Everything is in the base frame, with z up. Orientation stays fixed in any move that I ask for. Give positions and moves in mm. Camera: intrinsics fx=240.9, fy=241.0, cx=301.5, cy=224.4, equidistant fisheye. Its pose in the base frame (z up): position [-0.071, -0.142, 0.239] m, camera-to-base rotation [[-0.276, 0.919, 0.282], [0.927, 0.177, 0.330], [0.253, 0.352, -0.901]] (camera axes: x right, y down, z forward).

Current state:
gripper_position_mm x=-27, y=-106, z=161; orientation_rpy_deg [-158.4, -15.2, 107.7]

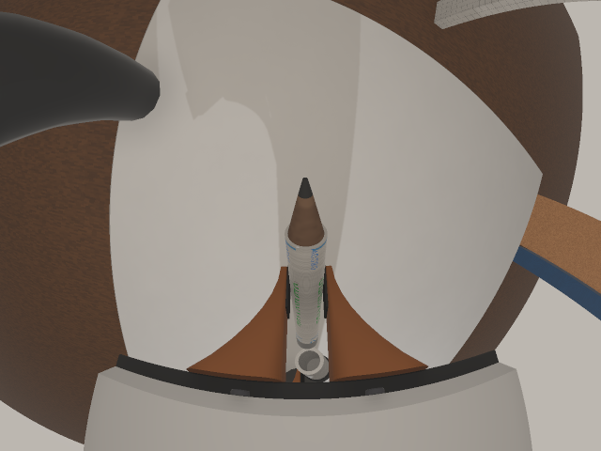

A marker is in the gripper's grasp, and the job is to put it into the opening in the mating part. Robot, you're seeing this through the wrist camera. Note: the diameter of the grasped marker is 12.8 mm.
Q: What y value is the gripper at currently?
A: -106
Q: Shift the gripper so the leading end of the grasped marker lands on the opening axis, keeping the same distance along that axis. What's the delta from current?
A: x=6, y=-7, z=2
